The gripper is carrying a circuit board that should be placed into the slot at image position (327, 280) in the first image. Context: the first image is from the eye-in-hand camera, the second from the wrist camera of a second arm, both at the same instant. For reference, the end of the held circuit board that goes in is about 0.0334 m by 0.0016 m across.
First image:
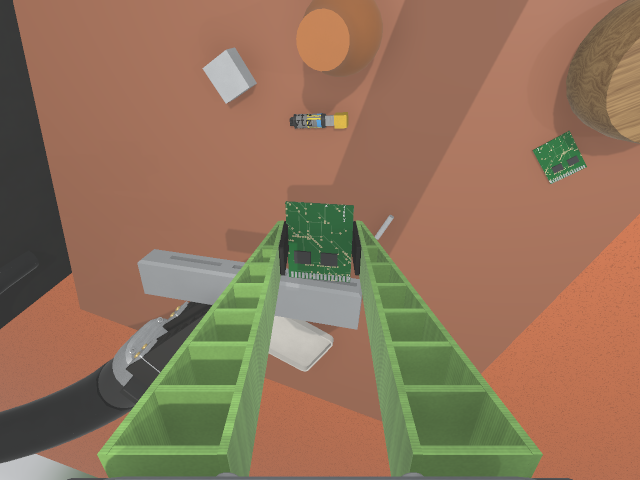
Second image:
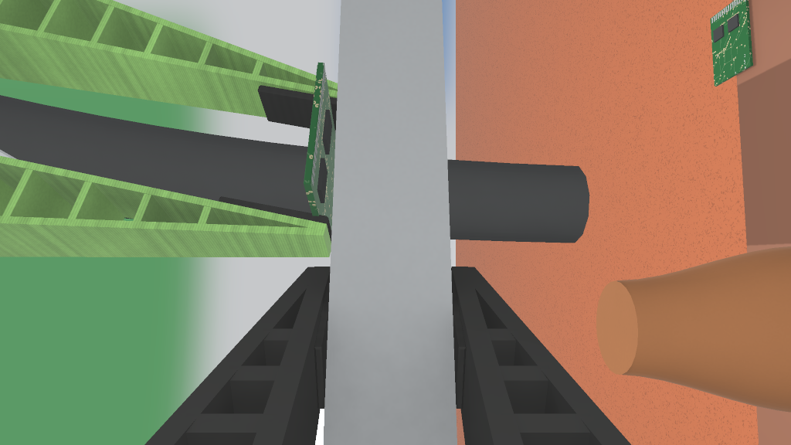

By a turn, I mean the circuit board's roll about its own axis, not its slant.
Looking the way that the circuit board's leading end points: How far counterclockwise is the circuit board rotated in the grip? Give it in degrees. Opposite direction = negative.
-9
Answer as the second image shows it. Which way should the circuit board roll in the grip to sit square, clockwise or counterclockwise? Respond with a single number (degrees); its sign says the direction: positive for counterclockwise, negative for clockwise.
-9
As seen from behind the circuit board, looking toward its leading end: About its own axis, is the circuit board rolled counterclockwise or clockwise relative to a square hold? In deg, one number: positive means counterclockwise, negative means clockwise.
-9
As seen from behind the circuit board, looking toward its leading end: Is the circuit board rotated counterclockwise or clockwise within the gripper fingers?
Clockwise
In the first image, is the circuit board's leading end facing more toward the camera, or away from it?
Away
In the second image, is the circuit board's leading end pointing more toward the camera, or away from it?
Toward
